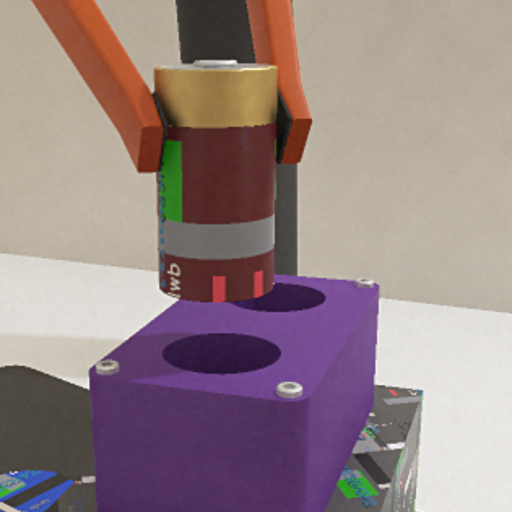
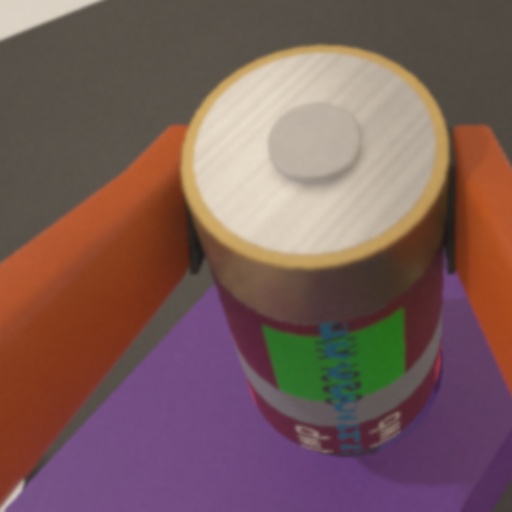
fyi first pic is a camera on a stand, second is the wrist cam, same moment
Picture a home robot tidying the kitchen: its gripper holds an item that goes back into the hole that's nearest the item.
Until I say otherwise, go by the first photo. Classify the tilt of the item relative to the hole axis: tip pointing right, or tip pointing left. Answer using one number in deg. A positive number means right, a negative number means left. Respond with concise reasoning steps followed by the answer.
Tip at (216, 286)
50 mm back along its center line: (215, 108)
If it were straight, that would be at (214, 108)
The difference has a component of 1.0 px right
At about 3.7 px/mm, that's 1.0 / 3.7 = 0.3 mm
Its back end leans asin(0.3 / 50) = 0° that way
Answer: 0

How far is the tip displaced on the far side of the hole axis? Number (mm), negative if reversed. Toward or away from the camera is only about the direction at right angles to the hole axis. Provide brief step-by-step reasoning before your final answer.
The first photo: tip at (216, 286), hole at (221, 352)
The second photo: tip at (343, 352), hole at (351, 361)
Let g be the gap along the axis, d the offset away from the first photo's camera, and s the offset to the right in the first photo
s ≈ -1.4 mm
In the first photo it looks 18.9 mm out along the axis: 0.94 g + 0.35 d = 18.9
In the second photo it looks 1.6 mm out along the axis: 0.39 g - 0.83 d + 0.39 s = 1.6
Solving: g = 17.9 mm, d = 5.8 mm
Answer: 5.8
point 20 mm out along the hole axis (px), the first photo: (221, 285)
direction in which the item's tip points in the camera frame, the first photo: [0.01, 0.94, 0.33]
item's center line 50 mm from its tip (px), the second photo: (321, 193)
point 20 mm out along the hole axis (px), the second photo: (346, 312)
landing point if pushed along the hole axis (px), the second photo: (348, 393)
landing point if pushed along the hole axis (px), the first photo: (216, 345)
